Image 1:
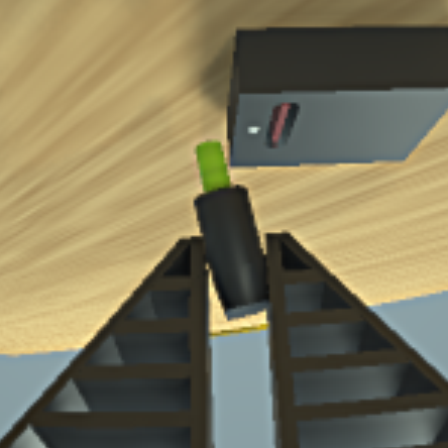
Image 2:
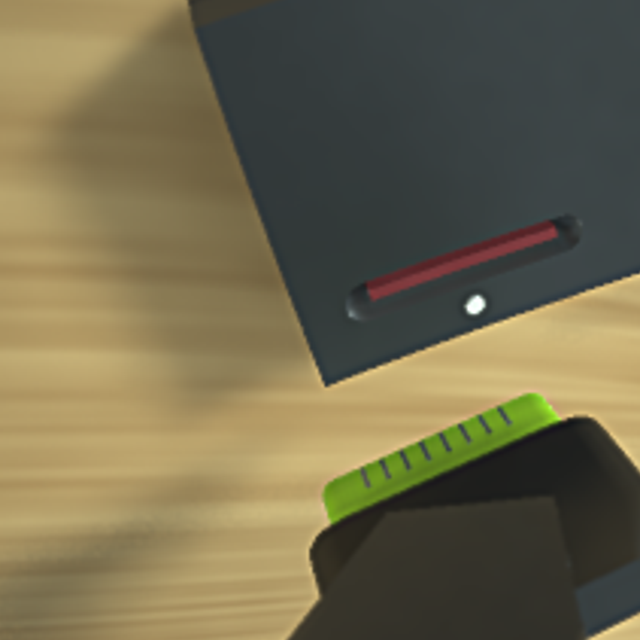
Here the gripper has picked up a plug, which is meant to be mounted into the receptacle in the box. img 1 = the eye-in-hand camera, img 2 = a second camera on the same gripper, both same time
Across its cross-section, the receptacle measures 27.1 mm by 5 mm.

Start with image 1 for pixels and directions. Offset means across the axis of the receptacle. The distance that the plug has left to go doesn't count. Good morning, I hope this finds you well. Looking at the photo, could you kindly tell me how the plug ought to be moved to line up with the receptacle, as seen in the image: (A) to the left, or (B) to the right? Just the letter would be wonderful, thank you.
B
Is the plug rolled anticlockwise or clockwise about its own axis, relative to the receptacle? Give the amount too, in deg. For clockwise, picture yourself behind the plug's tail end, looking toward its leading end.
3° anticlockwise
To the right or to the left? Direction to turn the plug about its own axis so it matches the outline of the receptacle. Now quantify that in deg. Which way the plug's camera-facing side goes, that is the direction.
3° right
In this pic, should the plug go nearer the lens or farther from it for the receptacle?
Farther
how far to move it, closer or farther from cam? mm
farther, 10.9 mm
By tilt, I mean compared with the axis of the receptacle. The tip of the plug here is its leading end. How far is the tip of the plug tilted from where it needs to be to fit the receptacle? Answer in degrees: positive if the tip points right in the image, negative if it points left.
-11°
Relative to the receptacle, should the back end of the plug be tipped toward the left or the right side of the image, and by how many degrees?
Toward the left side, 11 degrees
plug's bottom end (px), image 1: (210, 162)
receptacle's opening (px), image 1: (280, 127)
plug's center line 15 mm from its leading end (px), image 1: (229, 241)
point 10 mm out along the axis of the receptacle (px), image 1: (284, 175)
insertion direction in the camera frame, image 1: [-0.03, -0.93, 0.36]
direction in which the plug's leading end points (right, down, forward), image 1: [-0.23, -0.91, 0.35]
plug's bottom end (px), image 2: (434, 450)
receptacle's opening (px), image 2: (468, 266)
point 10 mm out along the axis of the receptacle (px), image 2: (504, 320)
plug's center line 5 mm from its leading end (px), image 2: (449, 477)
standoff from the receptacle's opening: 9.7 mm
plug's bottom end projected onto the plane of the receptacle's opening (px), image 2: (407, 392)
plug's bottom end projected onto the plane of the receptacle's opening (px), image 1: (208, 112)
